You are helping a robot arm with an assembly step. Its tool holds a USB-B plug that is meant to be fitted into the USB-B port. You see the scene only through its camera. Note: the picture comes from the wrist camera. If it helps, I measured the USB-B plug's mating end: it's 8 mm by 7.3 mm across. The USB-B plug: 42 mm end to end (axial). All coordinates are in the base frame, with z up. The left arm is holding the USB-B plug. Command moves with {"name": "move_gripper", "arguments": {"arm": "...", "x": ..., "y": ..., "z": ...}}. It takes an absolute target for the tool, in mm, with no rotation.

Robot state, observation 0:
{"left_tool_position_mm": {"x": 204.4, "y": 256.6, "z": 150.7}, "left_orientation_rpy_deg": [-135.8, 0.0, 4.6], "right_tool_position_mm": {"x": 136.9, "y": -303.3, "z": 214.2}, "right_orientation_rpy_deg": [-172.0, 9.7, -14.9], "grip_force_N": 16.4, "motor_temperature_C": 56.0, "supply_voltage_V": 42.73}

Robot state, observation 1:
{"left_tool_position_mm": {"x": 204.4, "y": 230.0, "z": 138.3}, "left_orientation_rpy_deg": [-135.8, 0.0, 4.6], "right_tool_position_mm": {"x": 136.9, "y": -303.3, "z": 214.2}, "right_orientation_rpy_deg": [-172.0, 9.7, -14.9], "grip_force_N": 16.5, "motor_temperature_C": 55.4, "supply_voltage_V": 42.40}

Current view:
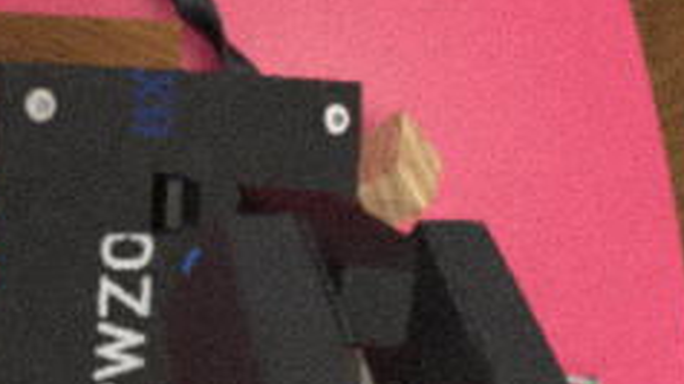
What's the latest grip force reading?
16.5 N
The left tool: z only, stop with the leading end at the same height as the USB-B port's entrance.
{"name": "move_gripper", "arguments": {"arm": "left", "x": 204.4, "y": 230.0, "z": 120.4}}
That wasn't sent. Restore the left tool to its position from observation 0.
{"name": "move_gripper", "arguments": {"arm": "left", "x": 204.4, "y": 256.6, "z": 150.7}}
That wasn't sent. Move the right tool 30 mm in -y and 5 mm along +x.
{"name": "move_gripper", "arguments": {"arm": "right", "x": 141.9, "y": -333.3, "z": 214.2}}
